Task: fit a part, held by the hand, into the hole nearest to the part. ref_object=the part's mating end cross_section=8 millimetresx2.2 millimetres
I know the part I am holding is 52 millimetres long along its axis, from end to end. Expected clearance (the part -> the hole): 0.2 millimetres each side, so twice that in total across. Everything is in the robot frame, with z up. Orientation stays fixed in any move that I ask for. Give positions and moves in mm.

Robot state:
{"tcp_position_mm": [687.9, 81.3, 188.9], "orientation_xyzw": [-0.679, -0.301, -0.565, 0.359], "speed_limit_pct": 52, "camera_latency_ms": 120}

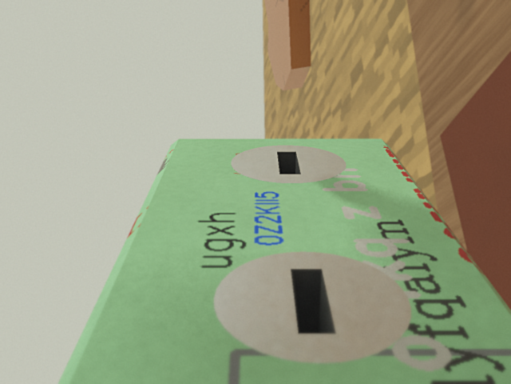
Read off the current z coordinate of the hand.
188.9

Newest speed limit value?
52%
